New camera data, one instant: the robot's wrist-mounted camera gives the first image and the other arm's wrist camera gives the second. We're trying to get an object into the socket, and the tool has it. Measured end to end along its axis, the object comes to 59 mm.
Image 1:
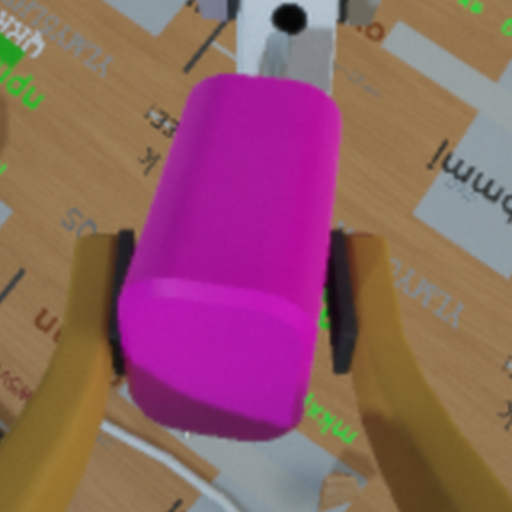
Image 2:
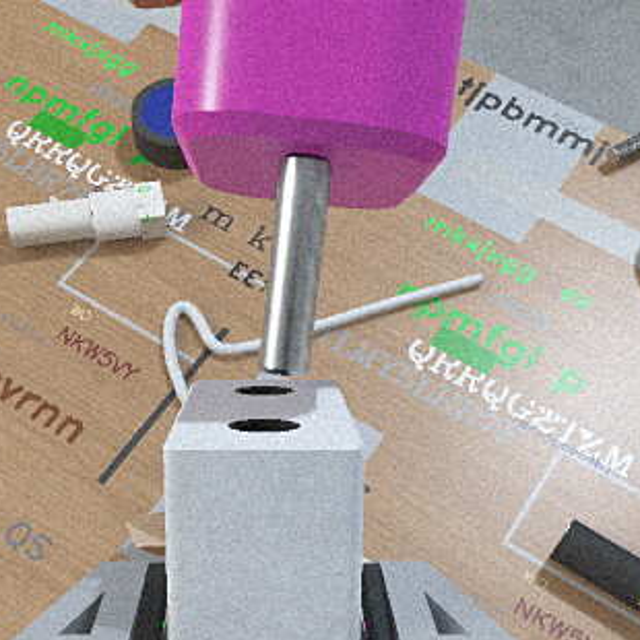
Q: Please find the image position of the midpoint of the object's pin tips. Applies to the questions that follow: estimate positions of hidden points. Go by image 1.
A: [276, 86]
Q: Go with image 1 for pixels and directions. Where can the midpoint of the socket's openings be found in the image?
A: [286, 69]
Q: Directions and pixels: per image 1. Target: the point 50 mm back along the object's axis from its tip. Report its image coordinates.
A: [225, 322]
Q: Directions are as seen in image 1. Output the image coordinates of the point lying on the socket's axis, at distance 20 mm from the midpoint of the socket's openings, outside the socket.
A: [286, 133]
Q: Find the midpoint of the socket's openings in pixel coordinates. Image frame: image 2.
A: [264, 406]
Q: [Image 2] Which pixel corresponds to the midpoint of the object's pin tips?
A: [281, 373]
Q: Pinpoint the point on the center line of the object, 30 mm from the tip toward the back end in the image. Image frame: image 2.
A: [318, 40]
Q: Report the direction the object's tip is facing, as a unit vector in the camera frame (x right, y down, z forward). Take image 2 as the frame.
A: [-0.11, 0.98, 0.16]
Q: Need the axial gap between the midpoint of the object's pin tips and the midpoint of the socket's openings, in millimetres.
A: 3 mm
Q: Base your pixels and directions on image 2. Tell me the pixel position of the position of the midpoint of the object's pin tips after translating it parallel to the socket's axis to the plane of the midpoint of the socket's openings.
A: [281, 403]
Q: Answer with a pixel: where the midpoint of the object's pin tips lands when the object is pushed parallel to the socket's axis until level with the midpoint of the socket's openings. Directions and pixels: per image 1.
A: [276, 77]
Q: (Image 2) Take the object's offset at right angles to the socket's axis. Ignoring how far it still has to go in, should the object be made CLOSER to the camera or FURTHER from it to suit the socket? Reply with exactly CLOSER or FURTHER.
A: CLOSER
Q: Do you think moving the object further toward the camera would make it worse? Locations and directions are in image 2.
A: No
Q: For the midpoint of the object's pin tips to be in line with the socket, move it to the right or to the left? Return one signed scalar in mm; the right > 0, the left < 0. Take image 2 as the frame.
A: -2
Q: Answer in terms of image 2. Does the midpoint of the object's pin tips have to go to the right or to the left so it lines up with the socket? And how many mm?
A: Left, 2 mm
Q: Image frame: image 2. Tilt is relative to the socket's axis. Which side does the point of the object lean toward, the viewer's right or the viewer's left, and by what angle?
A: The viewer's left, 6°
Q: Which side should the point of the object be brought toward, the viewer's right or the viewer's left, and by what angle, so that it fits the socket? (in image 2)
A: The viewer's right, 6°
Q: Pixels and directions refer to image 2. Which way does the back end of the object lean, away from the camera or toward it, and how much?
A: Away from the camera, 7 degrees.
